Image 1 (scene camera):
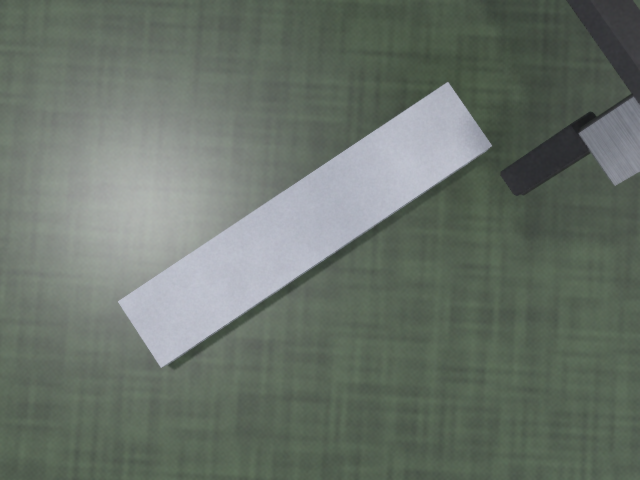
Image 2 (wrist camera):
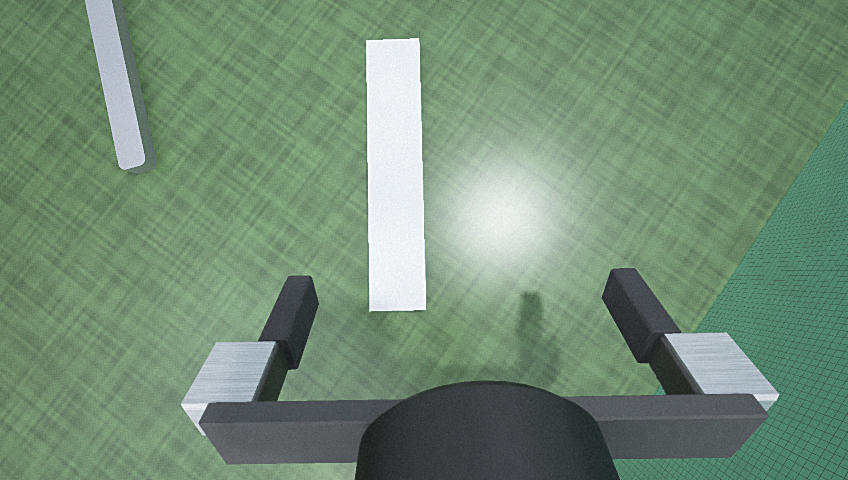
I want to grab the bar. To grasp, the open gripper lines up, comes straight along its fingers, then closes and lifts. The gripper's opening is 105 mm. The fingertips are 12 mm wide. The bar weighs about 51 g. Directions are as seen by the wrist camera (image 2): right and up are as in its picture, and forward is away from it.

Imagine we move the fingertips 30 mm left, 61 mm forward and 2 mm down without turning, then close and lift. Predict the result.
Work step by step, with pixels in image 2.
Open fingertips: [293, 279] and [492, 274]
Their height above the table: 9 mm
Way in: clear.
The fingers overlap it by 11 mm from their tips.
Width at the pads: 28 mm
Once gripped, the pads press on it head-on.
Weight: about 51 g
Center of mass: [396, 173]
The pads can hold that.
Answer: It's held firmly, and lifts cleanly.
